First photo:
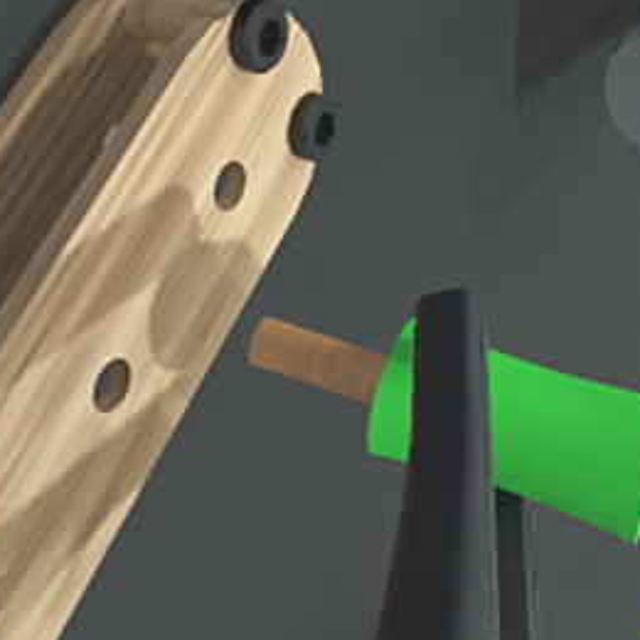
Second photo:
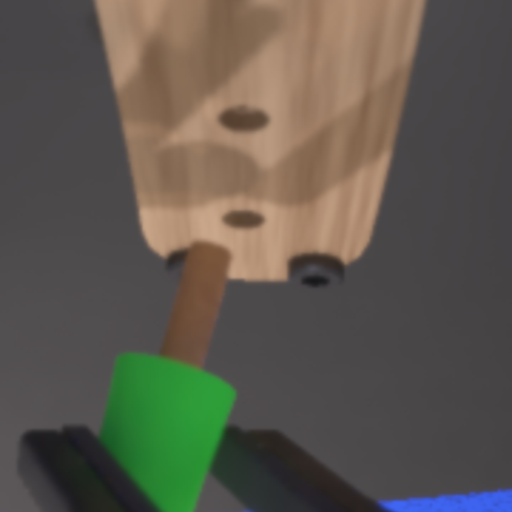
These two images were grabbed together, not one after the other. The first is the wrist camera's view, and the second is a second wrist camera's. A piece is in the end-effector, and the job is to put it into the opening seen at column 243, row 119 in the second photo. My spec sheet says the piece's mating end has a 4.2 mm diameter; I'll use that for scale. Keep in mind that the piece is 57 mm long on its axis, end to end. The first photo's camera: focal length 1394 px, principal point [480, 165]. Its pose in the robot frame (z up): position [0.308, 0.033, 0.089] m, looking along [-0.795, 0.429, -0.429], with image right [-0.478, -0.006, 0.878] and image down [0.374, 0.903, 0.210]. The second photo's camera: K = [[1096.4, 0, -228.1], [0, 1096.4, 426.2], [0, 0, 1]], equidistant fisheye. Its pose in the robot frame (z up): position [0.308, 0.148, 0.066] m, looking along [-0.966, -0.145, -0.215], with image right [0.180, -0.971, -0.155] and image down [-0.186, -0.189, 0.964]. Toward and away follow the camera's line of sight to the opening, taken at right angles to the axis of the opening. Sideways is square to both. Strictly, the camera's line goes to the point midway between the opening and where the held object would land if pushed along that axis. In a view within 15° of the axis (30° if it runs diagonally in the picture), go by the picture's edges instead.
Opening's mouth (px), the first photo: [112, 385]
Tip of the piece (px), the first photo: [259, 340]
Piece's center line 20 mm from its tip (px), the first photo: [477, 412]
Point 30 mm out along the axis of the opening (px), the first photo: [418, 496]
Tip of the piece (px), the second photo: [212, 249]
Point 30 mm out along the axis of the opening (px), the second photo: [238, 452]
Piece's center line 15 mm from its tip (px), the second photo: [168, 402]
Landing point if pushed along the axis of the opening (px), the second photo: [212, 165]
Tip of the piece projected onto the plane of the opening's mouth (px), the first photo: [179, 314]

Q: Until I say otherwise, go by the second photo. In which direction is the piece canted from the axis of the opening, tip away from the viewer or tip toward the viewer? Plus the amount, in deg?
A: 4° toward

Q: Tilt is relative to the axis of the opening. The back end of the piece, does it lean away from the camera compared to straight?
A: Yes

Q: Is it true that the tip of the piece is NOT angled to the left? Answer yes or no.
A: yes

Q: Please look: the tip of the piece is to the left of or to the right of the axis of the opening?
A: Left

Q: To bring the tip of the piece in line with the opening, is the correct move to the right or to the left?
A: Right

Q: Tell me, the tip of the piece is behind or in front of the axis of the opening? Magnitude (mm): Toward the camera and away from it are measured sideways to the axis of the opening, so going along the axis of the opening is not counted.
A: 8.7 mm behind
